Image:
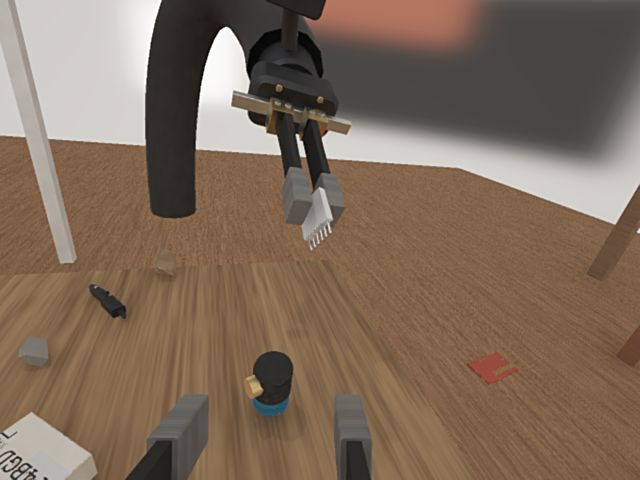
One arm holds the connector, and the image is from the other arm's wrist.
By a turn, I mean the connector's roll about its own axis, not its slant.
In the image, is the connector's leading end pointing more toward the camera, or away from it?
Toward

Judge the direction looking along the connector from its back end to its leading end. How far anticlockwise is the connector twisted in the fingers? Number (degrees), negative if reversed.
17.2

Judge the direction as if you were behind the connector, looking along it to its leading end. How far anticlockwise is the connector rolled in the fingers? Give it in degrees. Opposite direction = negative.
17.2
